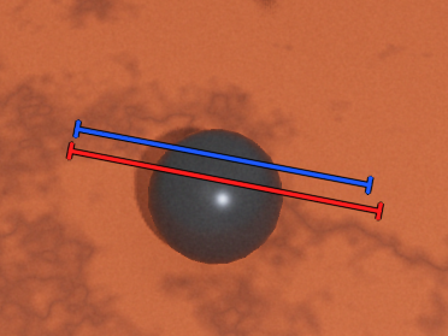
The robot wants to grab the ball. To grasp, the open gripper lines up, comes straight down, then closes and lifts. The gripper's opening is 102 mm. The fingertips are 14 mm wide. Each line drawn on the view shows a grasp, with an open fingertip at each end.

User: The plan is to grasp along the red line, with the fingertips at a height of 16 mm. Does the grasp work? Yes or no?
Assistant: Yes
